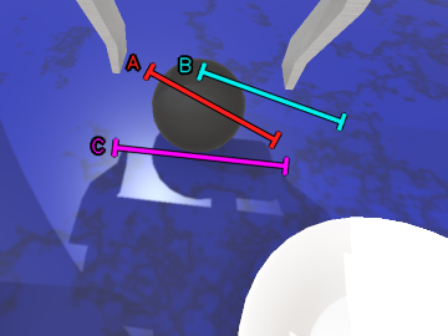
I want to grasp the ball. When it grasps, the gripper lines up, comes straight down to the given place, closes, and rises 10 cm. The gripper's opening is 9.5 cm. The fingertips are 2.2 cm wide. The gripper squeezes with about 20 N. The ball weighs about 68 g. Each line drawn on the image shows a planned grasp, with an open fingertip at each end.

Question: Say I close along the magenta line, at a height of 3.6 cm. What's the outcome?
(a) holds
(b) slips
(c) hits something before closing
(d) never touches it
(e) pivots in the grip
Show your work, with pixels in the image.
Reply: Open fingertips: (115, 147) and (285, 166)
Way in: clear.
Between the pads: nothing. They close 0.6 cm to the side of it.
Answer: d
